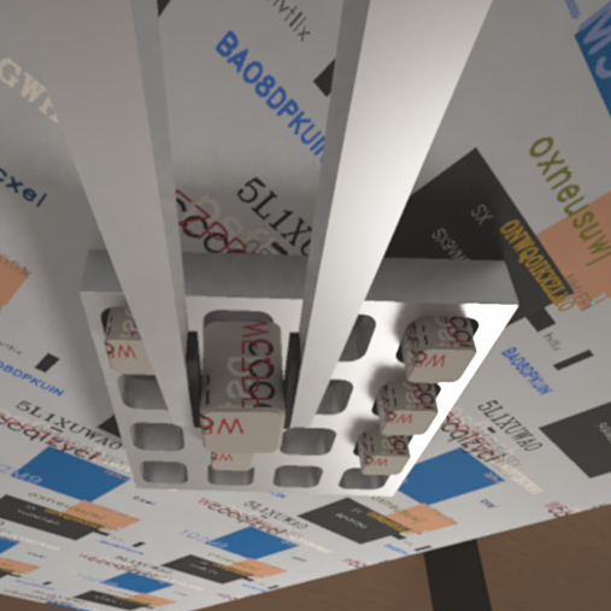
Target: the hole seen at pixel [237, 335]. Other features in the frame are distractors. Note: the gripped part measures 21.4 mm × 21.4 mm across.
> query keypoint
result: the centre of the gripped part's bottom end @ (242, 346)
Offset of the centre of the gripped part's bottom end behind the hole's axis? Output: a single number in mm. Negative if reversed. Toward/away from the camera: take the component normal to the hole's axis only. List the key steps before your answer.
Leading end at (242, 346), hole at (237, 335)
Gap along the axis ≈ 40.7 mm
Pushed straight in, it lands at (243, 251)
Its miss has a component of 83.8 px toward the viewer
Scale that way ≈ 2.1 px/mm
Offset = 83.8 / 2.1 = 39.9 mm
So: -39.9
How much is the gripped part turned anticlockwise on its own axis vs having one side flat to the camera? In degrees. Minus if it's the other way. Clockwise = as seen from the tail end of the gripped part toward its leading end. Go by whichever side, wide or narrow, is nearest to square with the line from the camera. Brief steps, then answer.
Across its leading end, its midline runs from (208, 346) to (276, 346)
Square to the camera, that would run from (208, 346) to (276, 345)
So it's rolled about 1° clockwise
So: -1
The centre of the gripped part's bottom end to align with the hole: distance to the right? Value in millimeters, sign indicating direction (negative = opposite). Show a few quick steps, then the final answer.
Leading end at (242, 346), hole at (237, 335)
Gap along the axis ≈ 40.7 mm
Pushed straight in, it lands at (243, 251)
Its miss has a component of 4.6 px to the right
Scale that way ≈ 2.78 px/mm
Offset = 4.6 / 2.78 = 1.7 mm
So: -1.7
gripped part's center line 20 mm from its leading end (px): (242, 402)
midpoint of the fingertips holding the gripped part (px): (241, 415)
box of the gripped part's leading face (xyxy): [206, 321, 278, 368]
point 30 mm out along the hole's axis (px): (236, 397)
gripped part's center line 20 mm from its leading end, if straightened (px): (241, 402)
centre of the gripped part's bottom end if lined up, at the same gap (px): (235, 422)
